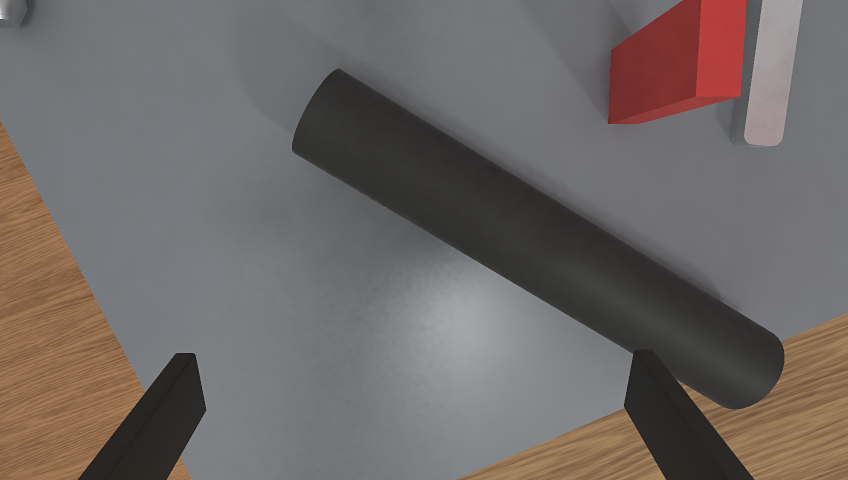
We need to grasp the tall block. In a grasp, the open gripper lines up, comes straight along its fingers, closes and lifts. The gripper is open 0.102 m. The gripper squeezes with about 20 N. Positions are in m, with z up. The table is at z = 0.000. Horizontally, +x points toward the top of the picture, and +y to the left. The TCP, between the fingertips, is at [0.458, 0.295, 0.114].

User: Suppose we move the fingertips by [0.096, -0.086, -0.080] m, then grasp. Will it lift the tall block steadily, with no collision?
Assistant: Yes.

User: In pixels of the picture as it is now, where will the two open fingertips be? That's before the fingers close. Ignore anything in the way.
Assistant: [507, 53] and [772, 54]

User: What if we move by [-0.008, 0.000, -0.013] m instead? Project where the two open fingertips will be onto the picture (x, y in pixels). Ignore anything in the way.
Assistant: [225, 391] and [604, 387]

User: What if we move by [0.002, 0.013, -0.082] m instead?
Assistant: [255, 295] and [509, 294]

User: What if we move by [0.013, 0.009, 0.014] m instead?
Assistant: [126, 348] and [615, 344]

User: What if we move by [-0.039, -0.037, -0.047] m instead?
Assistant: [374, 436] and [670, 433]

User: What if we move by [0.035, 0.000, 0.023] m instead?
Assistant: [140, 249] and [687, 247]

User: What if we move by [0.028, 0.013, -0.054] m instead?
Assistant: [228, 239] and [527, 238]

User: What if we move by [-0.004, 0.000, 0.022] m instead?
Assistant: [155, 444] and [673, 438]
